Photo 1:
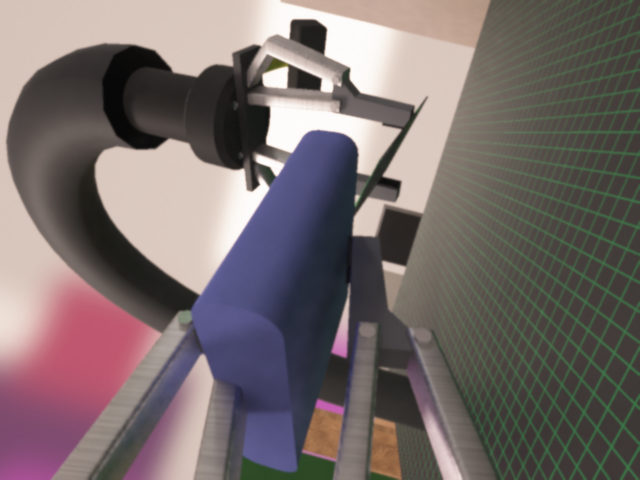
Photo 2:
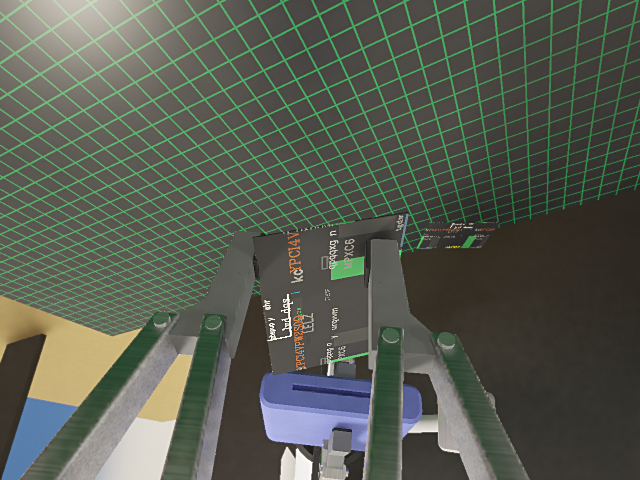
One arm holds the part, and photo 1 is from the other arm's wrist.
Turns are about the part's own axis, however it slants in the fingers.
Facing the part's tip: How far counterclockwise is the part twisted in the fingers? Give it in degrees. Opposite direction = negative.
-19

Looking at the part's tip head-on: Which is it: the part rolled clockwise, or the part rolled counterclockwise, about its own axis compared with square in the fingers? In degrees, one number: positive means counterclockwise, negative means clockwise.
-19

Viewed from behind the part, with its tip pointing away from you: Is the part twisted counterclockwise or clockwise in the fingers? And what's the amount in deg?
Counterclockwise, 19 deg

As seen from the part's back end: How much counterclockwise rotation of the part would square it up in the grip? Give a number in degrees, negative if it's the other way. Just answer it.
-19
